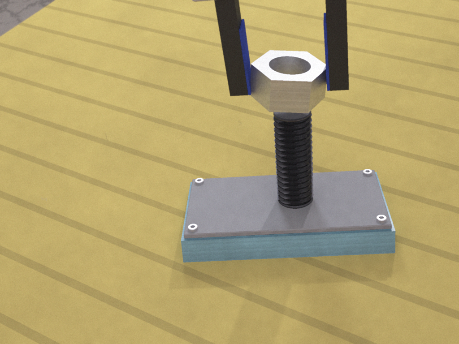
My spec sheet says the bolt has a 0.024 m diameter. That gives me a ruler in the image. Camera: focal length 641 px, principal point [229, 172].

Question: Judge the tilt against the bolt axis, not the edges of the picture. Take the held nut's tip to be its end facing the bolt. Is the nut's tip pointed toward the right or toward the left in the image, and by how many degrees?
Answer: Toward the left, 6.4°

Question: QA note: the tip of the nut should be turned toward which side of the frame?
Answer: Right

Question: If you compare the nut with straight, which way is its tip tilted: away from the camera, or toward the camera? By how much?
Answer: Away from the camera, 4.4 degrees

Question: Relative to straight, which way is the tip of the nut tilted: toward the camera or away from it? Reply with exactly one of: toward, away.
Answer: away

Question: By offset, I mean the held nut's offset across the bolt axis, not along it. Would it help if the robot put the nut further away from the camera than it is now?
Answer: Yes

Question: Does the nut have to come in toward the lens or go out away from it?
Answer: out

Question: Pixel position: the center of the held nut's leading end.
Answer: [287, 96]

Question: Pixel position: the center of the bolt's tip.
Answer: [292, 111]

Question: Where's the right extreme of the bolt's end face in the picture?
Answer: [310, 110]

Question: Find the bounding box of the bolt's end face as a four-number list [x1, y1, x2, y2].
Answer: [274, 103, 310, 119]

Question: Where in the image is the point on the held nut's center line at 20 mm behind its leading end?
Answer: [289, 65]

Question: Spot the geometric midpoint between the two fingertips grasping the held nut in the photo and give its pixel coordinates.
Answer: [289, 87]

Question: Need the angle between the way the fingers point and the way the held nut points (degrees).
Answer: 10.3°

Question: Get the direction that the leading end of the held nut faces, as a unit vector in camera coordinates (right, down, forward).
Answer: [-0.03, 0.82, 0.58]

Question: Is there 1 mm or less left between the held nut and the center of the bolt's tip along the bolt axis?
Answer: No

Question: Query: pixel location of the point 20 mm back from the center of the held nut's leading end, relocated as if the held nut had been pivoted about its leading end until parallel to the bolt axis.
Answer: [285, 64]

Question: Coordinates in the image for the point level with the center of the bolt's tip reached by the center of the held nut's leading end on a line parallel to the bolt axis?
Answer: [287, 114]
